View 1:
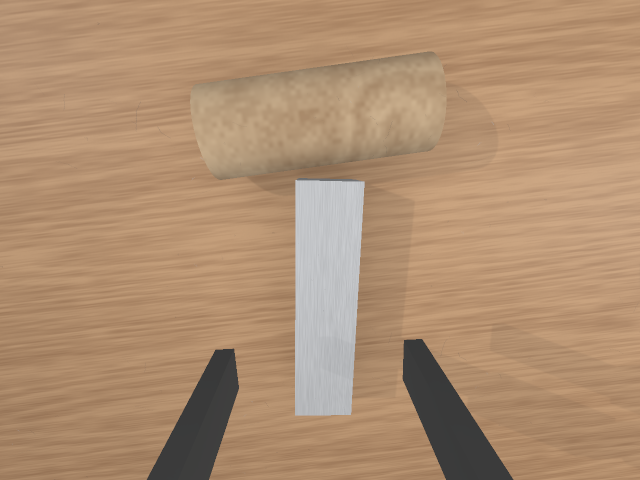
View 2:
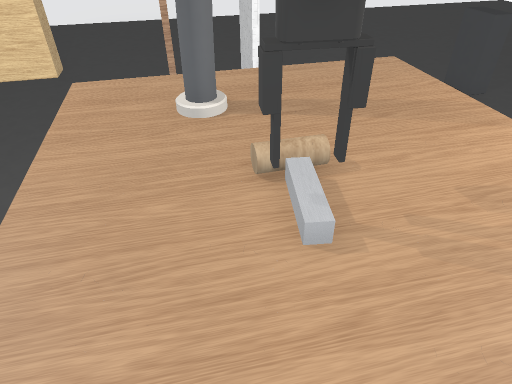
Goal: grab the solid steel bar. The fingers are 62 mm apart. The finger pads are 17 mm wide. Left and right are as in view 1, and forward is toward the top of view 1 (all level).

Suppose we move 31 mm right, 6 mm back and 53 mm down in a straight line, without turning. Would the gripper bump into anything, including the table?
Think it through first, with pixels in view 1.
Path of the gripper's tip: [320, 361] to [373, 309]
Height above the table: 63 mm to 10 mm
After 40 mm, a finger hits the solid steel bar at [295, 341].
Answer: Yes.
